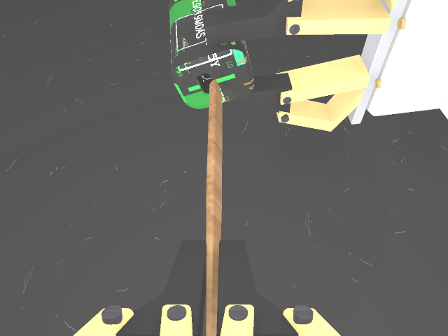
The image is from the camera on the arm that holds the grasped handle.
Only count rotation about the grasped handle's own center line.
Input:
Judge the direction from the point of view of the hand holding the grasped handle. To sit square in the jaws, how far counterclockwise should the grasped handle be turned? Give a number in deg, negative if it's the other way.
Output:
-18
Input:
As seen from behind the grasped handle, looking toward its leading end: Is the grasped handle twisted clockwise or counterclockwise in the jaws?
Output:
counterclockwise
